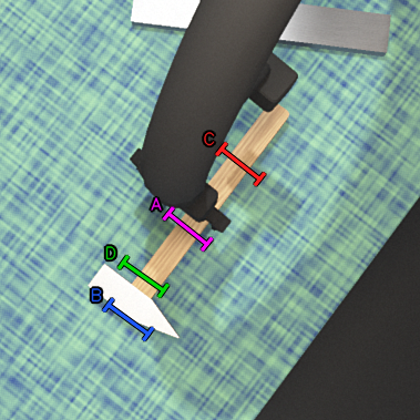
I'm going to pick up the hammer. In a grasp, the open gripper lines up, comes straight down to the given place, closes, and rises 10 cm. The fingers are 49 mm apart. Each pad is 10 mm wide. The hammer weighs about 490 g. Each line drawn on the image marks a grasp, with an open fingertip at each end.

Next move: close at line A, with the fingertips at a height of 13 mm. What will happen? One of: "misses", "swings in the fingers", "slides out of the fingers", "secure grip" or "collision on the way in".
swings in the fingers
